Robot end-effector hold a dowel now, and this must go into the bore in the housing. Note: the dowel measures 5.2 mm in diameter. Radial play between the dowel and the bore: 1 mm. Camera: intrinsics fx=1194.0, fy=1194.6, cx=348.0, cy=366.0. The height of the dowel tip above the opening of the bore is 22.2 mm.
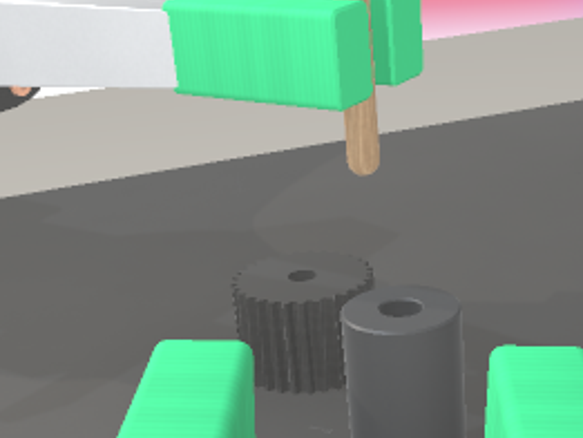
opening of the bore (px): (400, 307)
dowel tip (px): (364, 174)
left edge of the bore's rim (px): (379, 308)
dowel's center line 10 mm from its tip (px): (360, 111)
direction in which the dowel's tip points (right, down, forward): [0.08, 0.91, 0.40]
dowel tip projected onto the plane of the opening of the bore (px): (373, 302)

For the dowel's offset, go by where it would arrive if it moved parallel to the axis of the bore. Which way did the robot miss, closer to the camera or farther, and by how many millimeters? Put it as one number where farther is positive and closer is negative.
+2.6 mm

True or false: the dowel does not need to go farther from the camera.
True

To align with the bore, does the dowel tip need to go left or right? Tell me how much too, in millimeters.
right, 4.5 mm
